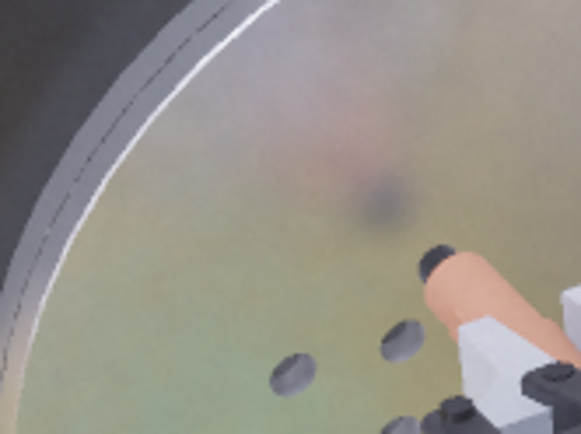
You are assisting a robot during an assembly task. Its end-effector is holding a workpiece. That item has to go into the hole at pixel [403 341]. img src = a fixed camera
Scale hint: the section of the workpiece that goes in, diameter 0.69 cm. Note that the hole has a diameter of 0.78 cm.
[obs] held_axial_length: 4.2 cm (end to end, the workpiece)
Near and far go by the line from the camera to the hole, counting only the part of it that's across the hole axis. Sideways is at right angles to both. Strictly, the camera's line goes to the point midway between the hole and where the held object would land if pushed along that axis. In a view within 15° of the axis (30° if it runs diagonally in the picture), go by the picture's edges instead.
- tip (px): (437, 264)
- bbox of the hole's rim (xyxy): [380, 319, 425, 362]
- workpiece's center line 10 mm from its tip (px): (471, 298)
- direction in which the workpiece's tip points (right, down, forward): [-0.49, -0.51, 0.71]
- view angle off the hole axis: 47 deg
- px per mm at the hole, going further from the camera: 4.5
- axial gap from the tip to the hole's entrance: 0.69 cm
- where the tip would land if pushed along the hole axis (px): (414, 239)

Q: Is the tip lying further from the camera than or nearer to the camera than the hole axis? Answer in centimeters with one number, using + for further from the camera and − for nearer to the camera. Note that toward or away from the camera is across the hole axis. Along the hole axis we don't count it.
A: -1.47

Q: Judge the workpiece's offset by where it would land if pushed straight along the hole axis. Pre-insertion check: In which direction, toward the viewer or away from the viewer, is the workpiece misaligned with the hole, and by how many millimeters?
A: Toward the viewer, 14.7 mm

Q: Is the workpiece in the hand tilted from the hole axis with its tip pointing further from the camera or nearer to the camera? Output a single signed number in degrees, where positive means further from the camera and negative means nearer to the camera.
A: 2

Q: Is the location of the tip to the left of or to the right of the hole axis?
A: right

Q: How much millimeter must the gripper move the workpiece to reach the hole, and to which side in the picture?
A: 11.5 mm to the left
